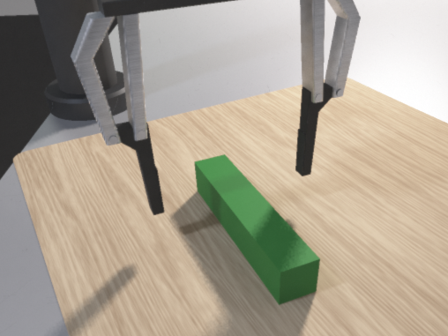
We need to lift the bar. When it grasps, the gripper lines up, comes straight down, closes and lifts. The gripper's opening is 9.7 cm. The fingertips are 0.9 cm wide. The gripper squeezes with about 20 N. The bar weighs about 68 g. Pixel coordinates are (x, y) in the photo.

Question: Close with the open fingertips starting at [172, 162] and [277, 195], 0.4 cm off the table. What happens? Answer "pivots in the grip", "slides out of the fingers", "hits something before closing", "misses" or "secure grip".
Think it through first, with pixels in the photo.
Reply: Way in: clear.
The fingers overlap it by 2.0 cm from their tips.
They meet a corner or a slope.
That's too steep for friction to hold.
Answer: slides out of the fingers
